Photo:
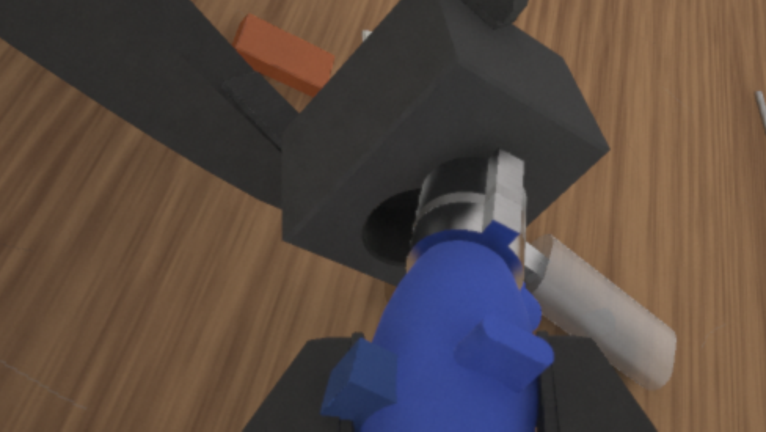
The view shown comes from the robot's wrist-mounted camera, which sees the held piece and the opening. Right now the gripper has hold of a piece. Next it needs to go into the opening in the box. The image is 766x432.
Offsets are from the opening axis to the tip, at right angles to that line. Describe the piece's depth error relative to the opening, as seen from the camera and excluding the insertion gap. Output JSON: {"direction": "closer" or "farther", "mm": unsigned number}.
{"direction": "closer", "mm": 7.8}
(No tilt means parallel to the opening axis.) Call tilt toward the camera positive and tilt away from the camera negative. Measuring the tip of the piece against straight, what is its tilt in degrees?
-6°
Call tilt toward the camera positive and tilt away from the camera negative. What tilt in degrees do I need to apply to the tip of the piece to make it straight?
+6°
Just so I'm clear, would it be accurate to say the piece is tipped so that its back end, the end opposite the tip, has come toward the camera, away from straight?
Yes
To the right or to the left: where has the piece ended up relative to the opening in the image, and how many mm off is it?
To the right, 11.1 mm
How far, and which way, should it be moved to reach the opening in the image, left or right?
11.1 mm left
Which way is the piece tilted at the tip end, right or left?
Right
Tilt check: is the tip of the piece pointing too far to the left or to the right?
right
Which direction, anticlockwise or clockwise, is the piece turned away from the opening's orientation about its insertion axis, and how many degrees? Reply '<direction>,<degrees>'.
anticlockwise,10
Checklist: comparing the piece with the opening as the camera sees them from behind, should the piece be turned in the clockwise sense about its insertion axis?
Yes
